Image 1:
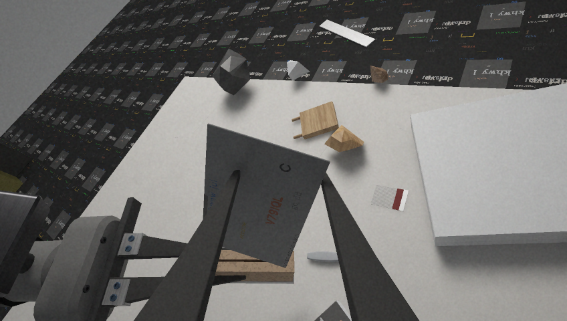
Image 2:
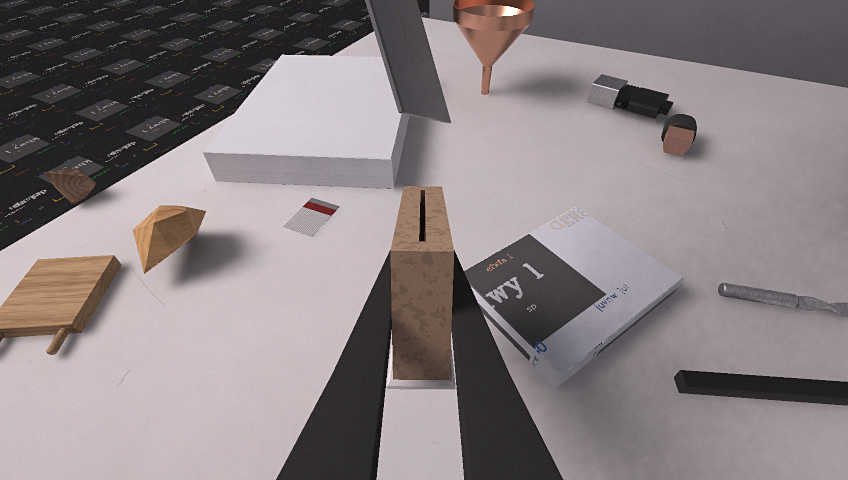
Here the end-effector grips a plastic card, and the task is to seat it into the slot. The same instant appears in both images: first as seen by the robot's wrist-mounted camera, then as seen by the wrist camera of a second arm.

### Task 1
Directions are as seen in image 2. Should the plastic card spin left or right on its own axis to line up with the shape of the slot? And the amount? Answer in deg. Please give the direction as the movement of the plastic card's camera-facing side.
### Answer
Right, 14°

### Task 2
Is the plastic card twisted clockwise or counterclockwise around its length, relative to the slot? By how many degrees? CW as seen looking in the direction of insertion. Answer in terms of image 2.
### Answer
Clockwise, 14°

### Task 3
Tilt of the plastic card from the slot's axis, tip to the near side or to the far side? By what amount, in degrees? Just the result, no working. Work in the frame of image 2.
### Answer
Near side, 11°

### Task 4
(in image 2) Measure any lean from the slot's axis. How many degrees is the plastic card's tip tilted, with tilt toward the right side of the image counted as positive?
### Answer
17°

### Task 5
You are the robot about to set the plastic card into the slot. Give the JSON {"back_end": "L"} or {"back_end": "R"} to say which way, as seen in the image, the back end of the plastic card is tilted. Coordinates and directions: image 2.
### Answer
{"back_end": "L"}

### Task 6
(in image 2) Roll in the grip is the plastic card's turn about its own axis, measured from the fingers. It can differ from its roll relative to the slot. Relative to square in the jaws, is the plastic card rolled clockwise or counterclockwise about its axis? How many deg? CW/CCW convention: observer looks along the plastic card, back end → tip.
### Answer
Clockwise, 13°

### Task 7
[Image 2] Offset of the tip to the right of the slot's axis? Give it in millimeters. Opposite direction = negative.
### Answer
2.0

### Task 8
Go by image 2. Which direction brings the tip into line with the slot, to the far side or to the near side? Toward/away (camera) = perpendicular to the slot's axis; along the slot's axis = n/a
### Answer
Near side
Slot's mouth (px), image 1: (245, 260)
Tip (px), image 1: (243, 253)
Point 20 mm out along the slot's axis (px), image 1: (242, 253)
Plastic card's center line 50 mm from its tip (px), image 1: (255, 199)
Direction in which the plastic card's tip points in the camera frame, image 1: [-0.21, 0.75, 0.62]
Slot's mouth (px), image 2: (422, 210)
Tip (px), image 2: (430, 119)
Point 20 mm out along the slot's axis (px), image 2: (423, 143)
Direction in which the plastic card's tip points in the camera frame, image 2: [0.29, 0.95, 0.14]
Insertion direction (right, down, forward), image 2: [-0.01, 0.94, 0.34]
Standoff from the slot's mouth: 26.6 mm
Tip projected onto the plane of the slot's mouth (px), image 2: (429, 209)
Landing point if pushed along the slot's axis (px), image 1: (247, 263)

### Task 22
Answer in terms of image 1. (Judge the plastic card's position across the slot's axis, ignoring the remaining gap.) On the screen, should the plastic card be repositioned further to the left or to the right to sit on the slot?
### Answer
It should be repositioned further to the left.
